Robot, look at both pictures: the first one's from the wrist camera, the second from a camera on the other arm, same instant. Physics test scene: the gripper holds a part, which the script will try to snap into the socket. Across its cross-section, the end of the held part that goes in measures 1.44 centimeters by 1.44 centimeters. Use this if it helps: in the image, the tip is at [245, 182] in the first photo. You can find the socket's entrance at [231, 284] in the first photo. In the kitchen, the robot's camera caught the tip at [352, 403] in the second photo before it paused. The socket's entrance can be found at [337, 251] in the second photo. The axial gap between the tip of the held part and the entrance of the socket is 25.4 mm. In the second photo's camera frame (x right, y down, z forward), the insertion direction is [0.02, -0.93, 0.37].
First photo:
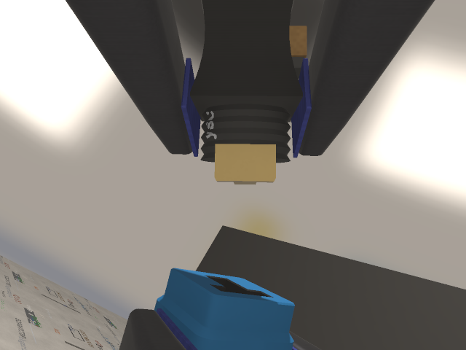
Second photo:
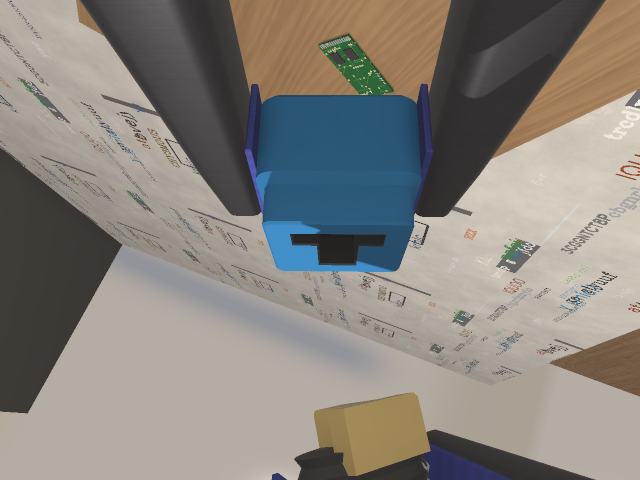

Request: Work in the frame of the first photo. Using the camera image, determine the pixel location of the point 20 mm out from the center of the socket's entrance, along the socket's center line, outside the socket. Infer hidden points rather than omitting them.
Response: [250, 206]
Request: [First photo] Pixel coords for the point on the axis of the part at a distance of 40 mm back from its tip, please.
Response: [247, 30]
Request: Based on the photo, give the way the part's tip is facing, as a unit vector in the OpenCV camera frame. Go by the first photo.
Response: [-0.02, 1.00, -0.08]
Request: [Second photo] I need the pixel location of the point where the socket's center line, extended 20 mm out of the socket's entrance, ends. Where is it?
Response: [336, 368]
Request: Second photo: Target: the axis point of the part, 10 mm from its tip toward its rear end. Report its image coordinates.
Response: [366, 471]
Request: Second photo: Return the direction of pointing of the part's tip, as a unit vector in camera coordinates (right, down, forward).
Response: [-0.19, -0.94, 0.28]
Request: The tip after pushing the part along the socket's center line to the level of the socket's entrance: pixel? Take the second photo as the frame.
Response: [352, 252]
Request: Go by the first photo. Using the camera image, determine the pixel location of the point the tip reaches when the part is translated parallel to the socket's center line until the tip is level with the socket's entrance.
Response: [220, 282]
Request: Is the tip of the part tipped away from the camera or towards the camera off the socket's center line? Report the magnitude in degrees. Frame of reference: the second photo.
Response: towards, 5.8°
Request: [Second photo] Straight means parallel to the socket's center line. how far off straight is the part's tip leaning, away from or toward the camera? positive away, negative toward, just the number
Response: -5.8°
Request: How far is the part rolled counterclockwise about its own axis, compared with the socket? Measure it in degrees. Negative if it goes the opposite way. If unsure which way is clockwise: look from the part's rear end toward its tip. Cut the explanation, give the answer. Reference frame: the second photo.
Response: -34.9
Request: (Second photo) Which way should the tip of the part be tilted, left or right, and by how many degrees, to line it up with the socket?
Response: Right, 11.8 degrees
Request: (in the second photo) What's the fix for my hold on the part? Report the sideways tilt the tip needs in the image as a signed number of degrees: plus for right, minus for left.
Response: 11.8°
